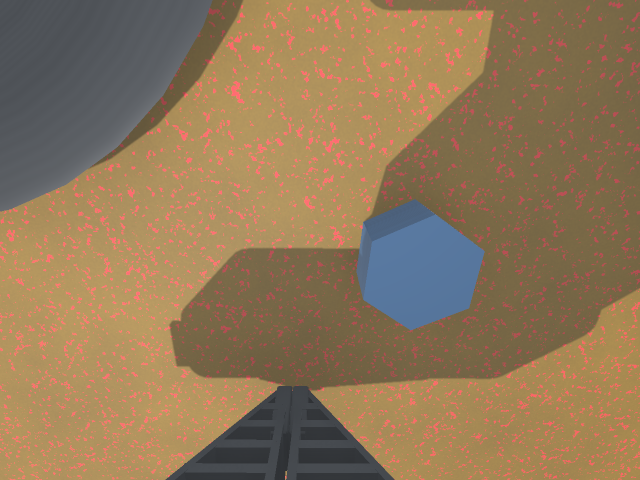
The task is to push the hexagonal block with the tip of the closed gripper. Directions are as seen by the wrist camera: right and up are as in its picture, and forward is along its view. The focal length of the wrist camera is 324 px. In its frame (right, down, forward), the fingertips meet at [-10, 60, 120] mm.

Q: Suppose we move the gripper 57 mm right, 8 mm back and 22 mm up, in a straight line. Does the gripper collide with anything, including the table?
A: No
